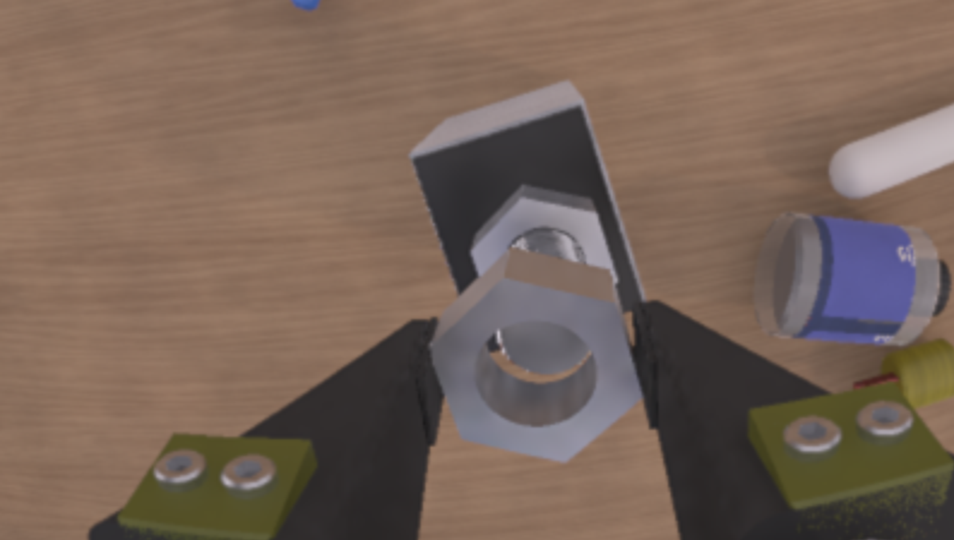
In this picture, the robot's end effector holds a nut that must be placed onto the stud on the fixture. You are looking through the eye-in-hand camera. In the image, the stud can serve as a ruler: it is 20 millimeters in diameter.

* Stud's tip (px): [547, 332]
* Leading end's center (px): [539, 335]
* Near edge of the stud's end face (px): [546, 288]
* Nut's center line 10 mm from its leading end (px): [537, 357]
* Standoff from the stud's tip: 3.7 mm
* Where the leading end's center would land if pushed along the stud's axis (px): [539, 327]
